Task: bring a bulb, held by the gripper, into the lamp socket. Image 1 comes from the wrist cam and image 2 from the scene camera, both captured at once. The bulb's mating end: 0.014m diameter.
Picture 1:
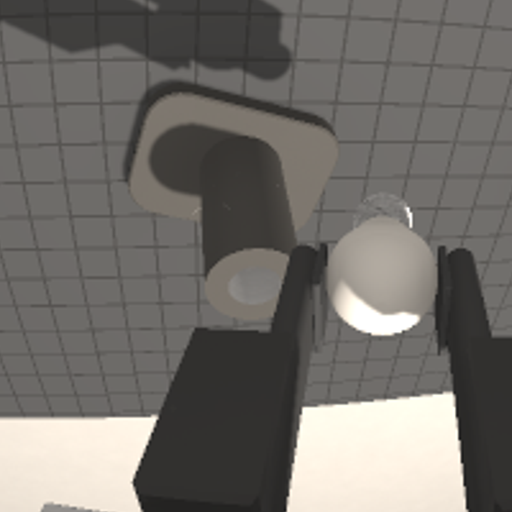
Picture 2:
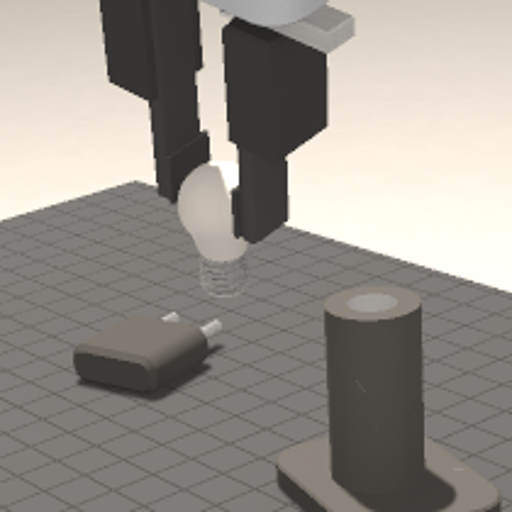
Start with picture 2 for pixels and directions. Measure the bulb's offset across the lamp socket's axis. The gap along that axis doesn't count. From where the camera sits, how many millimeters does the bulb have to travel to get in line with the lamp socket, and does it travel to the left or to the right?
41.3 mm, to the right
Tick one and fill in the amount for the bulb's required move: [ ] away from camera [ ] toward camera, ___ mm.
Toward camera, 3.6 mm
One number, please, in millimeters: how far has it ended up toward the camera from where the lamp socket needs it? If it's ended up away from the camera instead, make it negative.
-3.6 mm
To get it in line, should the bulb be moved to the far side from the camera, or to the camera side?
To the camera side, 3.6 mm.
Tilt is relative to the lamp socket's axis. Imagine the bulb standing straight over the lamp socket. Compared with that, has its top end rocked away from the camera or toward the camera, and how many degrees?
Toward the camera, 21 degrees.
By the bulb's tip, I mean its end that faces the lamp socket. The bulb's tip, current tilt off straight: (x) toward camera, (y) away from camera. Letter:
y
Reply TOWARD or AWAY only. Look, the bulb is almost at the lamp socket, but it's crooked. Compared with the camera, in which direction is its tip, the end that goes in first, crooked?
AWAY
